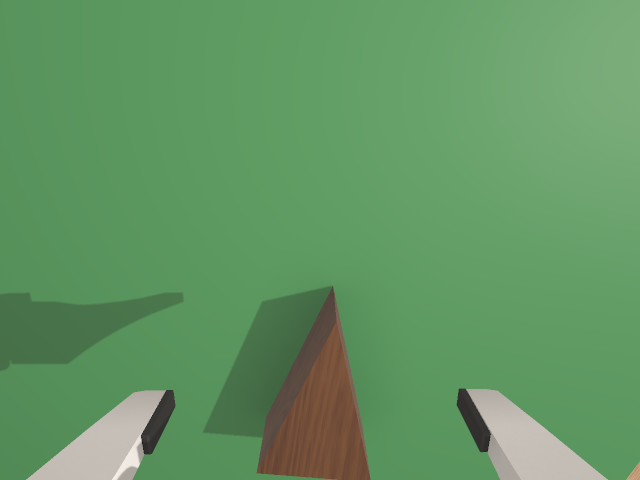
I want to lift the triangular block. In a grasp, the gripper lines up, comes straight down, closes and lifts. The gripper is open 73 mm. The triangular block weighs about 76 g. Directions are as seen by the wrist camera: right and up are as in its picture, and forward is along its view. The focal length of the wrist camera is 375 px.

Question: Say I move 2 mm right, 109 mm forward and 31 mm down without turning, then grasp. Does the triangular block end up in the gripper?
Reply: Yes.

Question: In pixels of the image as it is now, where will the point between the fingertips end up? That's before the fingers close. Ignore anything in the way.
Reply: [321, 371]

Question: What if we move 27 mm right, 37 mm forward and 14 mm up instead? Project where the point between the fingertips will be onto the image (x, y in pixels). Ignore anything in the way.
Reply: [391, 315]

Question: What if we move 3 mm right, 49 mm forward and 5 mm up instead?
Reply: [326, 331]
